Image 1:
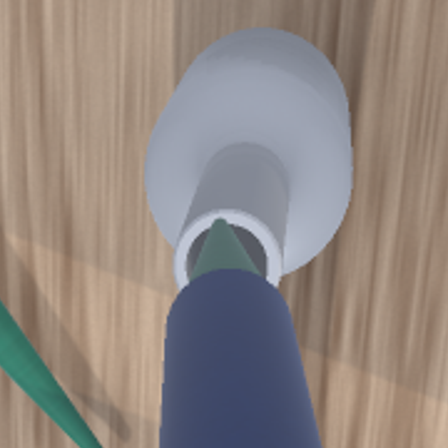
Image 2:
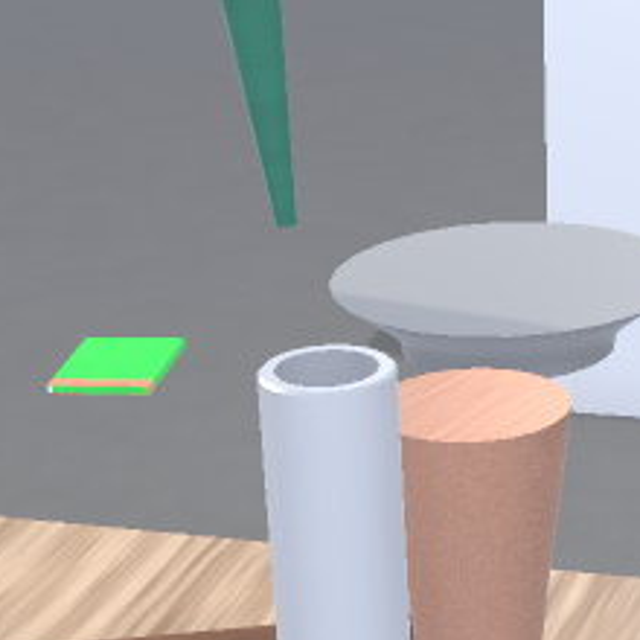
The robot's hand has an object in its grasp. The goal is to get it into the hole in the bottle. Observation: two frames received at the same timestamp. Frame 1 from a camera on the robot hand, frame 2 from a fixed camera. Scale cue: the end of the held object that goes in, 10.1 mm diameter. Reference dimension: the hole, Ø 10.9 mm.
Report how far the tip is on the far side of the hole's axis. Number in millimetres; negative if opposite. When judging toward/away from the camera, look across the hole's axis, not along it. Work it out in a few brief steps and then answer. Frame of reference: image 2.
Image 2: tip at (286, 224), hole at (326, 368)
Image 1: tip at (220, 226), hole at (226, 266)
Let g be the gap along the axis, d the offset away from image 2's camera, and s the offset to the right in image 2
s ≈ -3.1 mm
In image 2 it looks 13.9 mm out along the axis: 0.94 g + 0.35 d = 13.9
In image 1 it looks -4.2 mm out along the axis: 0.24 g + 0.83 d + 0.51 s = -4.2
Solving: g = 17.9 mm, d = -8.3 mm
Answer: -8.3

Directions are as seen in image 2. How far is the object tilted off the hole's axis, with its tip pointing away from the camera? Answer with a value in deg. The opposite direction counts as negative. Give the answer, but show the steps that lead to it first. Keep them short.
Tip at (286, 224)
20 mm back along its center line: (253, 15)
If it were straight, that would be at (271, 13)
The difference has a component of 0.1 px closer to the camera
At about 2.43 px/mm, that's 0.1 / 2.43 = 0.0 mm
Its rear end leans asin(0.0 / 20) = 0° that way
Answer: 0

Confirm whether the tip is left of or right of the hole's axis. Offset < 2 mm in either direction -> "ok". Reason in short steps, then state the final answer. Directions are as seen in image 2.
Tip at (286, 224), hole at (326, 368)
Gap along the axis ≈ 18.0 mm
Pushed straight in, it lands at (298, 399)
Its miss has a component of 30.3 px left
Scale that way ≈ 9.9 px/mm
Offset = 30.3 / 9.9 = 3.1 mm
Answer: Left

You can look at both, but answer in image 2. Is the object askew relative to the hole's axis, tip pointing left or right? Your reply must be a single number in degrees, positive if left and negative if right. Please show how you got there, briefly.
Tip at (286, 224)
20 mm back along its center line: (253, 15)
If it were straight, that would be at (271, 13)
The difference has a component of 18.2 px left
At about 10.82 px/mm, that's 18.2 / 10.82 = 1.7 mm
Its rear end leans asin(1.7 / 20) = 5° that way, so its tip points right
Answer: -5

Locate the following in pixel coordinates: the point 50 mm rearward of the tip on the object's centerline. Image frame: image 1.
(229, 336)

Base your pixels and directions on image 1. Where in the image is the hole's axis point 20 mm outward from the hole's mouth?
(217, 307)

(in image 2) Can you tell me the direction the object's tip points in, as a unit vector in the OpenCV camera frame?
[0.14, 0.87, 0.47]

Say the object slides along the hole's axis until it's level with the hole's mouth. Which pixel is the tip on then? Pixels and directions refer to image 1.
(228, 195)

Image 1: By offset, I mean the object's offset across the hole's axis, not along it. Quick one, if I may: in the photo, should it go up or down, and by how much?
Down, 9.0 mm
